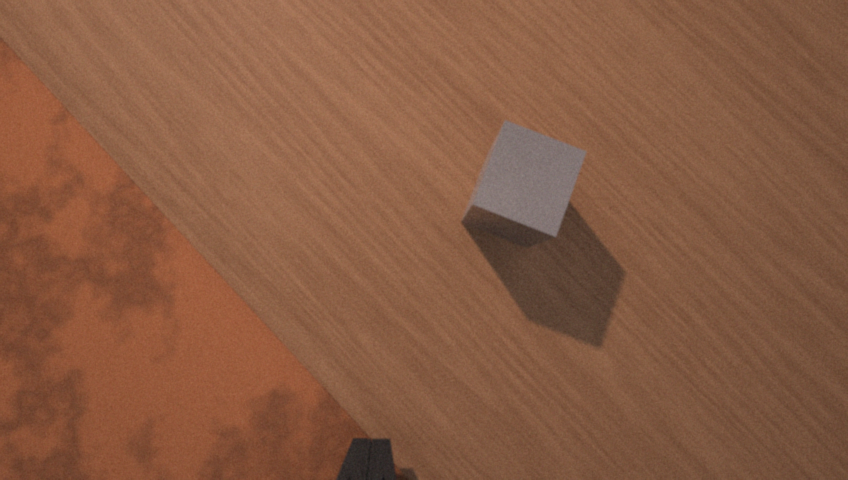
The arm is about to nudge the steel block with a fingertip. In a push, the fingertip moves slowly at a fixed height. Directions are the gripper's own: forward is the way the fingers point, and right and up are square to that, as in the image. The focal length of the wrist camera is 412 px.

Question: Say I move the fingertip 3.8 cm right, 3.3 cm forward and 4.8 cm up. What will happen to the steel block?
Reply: It slides, and turns counterclockwise by about 25° (seen from above).

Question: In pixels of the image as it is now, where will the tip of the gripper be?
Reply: [520, 226]

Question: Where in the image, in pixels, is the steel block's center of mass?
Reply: [517, 190]

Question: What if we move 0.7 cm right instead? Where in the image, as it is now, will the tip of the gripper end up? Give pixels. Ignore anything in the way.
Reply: [401, 450]

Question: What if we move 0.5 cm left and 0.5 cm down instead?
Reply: [352, 463]
